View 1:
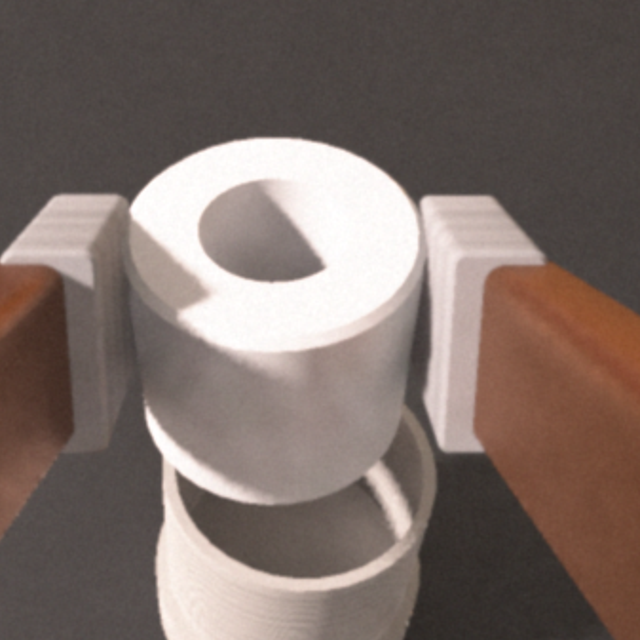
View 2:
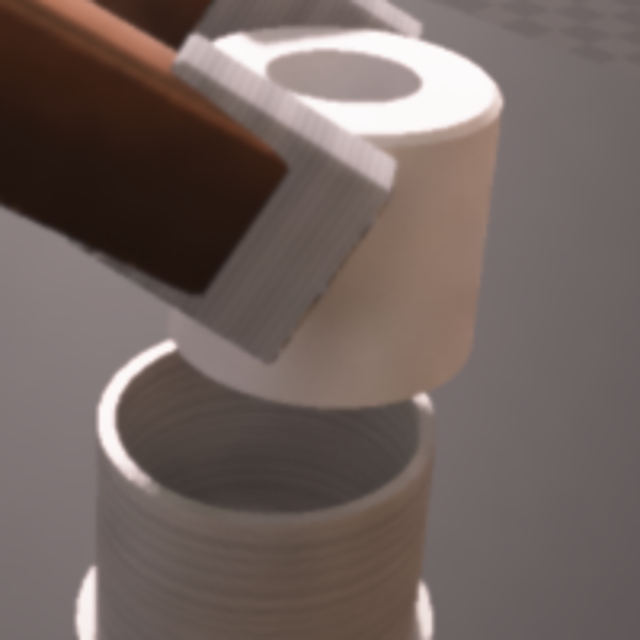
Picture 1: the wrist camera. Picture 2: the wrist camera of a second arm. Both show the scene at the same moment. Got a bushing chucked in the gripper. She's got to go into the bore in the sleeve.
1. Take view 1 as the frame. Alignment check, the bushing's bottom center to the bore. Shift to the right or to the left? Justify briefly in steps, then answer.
Bottom at (273, 393), bore at (299, 463)
Gap along the axis ≈ 10.4 mm
Pushed straight in, it lands at (270, 435)
Its miss has a component of 32.1 px to the left
Scale that way ≈ 6.72 px/mm
Offset = 32.1 / 6.72 = 4.8 mm
=> right

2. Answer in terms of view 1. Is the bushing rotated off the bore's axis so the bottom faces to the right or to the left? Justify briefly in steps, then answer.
Bottom at (273, 393)
30 mm back along its center line: (273, 239)
If it were straight, that would be at (285, 241)
The difference has a component of 11.9 px to the left
At about 8.31 px/mm, that's 11.9 / 8.31 = 1.4 mm
Its tail end leans asin(1.4 / 30) = 3° that way, so its bottom points to the right
=> right

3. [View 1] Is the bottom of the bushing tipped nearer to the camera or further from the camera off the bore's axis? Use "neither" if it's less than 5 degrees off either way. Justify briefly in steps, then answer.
If it were straight, the bushing would be seen about 37° from end-on
It's seen about 38° from end-on
Its tail end leans 38 - 37 = 1° further from the camera, so its bottom points nearer to the camera
=> neither

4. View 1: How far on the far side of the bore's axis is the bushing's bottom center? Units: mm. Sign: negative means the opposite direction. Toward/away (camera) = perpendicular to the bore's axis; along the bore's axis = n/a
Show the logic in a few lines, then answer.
View 1: bottom at (273, 393), bore at (299, 463)
View 2: bottom at (320, 324), bore at (269, 415)
Let g be the gap along the axis, d the offset away from view 1's camera, and s the offset to the right in view 1
s ≈ -4.8 mm
In view 1 it looks 9.3 mm out along the axis: 0.55 g + 0.83 d + 0.02 s = 9.3
In view 2 it looks 10.7 mm out along the axis: 0.82 g - 0.11 d - 0.56 s = 10.7
Solving: g = 10.4 mm, d = 4.5 mm
=> 4.5
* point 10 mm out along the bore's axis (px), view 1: (304, 423)
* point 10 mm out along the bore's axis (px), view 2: (274, 342)
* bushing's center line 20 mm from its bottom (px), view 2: (334, 171)
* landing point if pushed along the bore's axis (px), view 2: (314, 399)

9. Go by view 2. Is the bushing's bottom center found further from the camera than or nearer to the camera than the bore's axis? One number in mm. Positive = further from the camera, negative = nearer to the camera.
3.9
